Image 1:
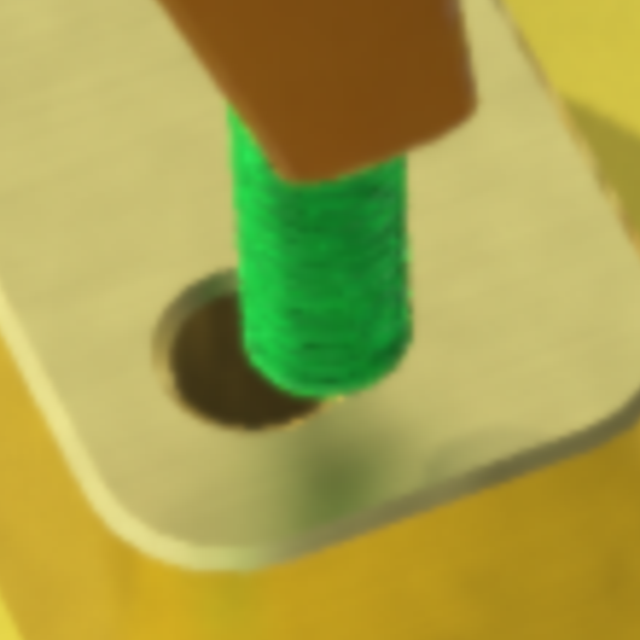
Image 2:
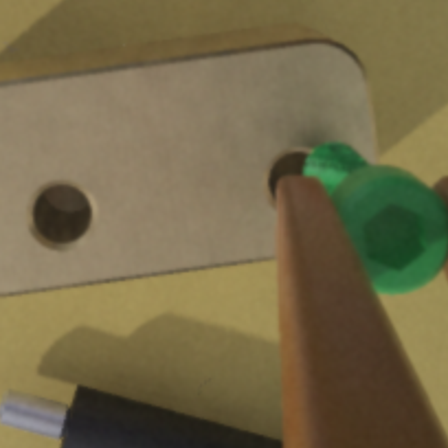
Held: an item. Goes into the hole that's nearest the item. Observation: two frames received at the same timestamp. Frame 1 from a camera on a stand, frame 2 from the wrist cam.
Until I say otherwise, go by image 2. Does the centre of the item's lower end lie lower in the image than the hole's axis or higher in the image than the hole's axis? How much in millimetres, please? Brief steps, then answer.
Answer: Tip at (333, 170), hole at (299, 182)
Gap along the axis ≈ 5.0 mm
Pushed straight in, it lands at (327, 163)
Its miss has a component of 19.4 px toward the top of the picture
Scale that way ≈ 7.31 px/mm
Offset = 19.4 / 7.31 = 2.7 mm
Final answer: 2.7 mm higher
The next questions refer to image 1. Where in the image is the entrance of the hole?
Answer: (256, 348)
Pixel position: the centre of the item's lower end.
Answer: (328, 332)
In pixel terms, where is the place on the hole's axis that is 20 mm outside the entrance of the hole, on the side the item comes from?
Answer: (235, 77)
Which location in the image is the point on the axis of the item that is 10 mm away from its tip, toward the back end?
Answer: (320, 200)
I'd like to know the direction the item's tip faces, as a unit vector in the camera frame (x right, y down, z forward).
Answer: [-0.01, 0.53, 0.85]
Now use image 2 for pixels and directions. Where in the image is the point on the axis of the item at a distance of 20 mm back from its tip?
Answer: (364, 203)
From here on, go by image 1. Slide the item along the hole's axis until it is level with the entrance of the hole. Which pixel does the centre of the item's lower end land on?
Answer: (332, 397)
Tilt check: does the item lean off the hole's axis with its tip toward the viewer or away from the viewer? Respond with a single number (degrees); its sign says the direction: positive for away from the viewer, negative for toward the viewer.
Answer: 1
